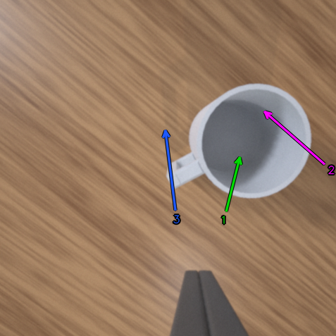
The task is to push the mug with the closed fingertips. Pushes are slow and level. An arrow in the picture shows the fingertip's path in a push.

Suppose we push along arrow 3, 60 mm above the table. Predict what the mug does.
It slides, and turns clockwise by about 40° (seen from above).

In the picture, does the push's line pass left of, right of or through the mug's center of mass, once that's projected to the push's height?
Left of it

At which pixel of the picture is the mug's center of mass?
(229, 142)

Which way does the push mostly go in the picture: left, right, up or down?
up

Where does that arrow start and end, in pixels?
From (175, 209) to (165, 131)
